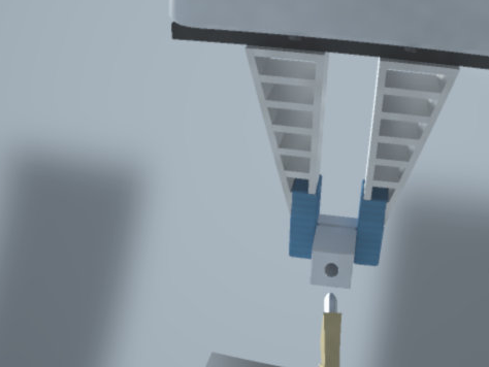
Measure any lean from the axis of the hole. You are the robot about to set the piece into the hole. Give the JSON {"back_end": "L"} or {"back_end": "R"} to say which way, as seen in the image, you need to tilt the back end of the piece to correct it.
{"back_end": "L"}
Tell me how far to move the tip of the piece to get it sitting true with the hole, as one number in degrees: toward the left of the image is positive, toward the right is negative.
-5°
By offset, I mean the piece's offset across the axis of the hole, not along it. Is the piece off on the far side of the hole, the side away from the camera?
No
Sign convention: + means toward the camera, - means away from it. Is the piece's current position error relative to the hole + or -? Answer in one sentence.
The error is +.
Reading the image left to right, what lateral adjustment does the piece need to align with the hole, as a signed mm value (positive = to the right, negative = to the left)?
-1.0 mm
